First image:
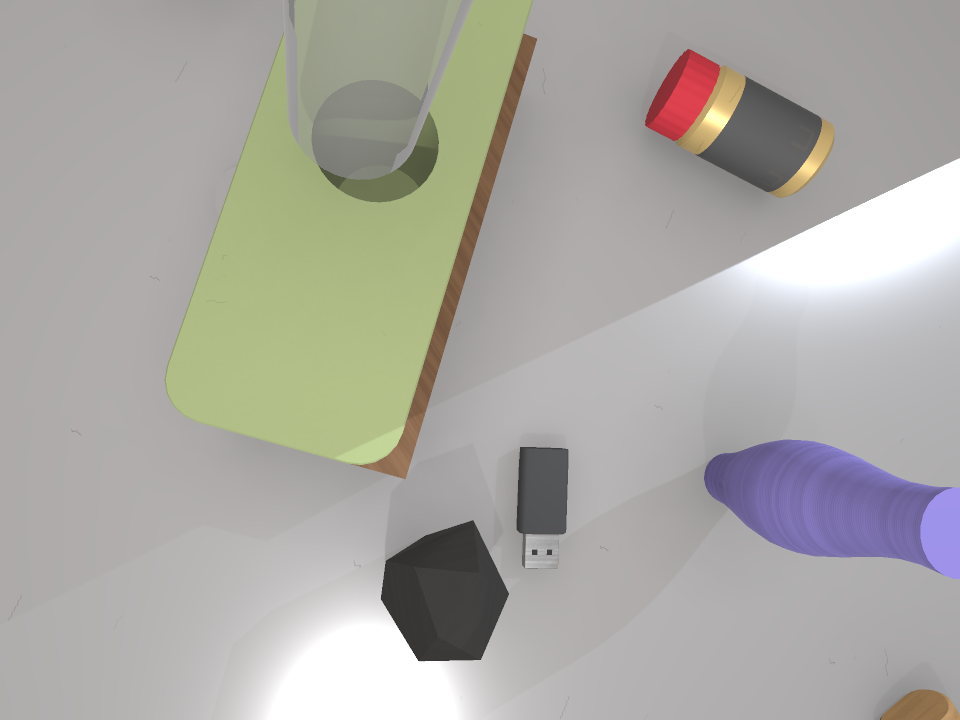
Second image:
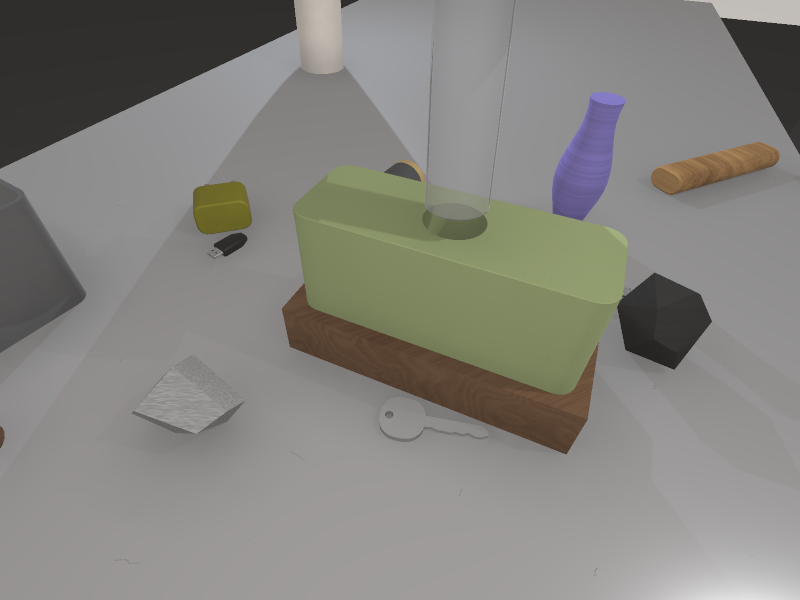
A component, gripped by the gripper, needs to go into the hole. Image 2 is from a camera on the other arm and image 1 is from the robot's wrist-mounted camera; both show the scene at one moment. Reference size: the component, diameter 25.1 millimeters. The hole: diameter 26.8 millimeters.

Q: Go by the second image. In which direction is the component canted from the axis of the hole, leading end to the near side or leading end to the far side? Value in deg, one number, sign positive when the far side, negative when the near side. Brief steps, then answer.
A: If it were straight, the component would be seen about 58° from end-on
It's seen about 66° from end-on
Its tail end leans 66 - 58 = 8° to the far side, so its leading end points to the near side
Final answer: -8
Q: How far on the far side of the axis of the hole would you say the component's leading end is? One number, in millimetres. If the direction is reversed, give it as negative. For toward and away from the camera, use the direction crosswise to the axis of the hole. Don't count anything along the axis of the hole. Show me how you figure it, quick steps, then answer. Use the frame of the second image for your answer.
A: The second image: leading end at [456, 207], hole at [454, 220]
The first image: leading end at [354, 120], hole at [376, 140]
Let g be the gap along the axis, d the offset away from the second image's camera, and s the offset to the right in the second image
s ≈ 0.2 mm
In the second image it looks 5.1 mm out along the axis: 0.83 g + 0.56 d = 5.1
In the first image it looks -3.9 mm across the axis (right is positive): 0.99 d - 0.12 s = -3.9
Solving: g = 8.8 mm, d = -3.9 mm
Final answer: -3.9
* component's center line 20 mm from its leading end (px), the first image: [365, 60]
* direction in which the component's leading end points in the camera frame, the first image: [-0.29, 0.11, 0.95]
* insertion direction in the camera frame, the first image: [-0.15, 0.06, 0.99]
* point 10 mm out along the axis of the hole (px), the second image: [457, 199]
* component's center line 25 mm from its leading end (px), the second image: [462, 143]
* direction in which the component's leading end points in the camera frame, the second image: [0.01, 0.82, 0.57]
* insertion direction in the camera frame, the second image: [-0.02, 0.72, 0.69]
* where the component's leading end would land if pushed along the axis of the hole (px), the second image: [454, 225]
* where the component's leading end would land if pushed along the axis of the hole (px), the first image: [357, 139]
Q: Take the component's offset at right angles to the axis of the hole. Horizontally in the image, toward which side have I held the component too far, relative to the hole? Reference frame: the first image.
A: The left.
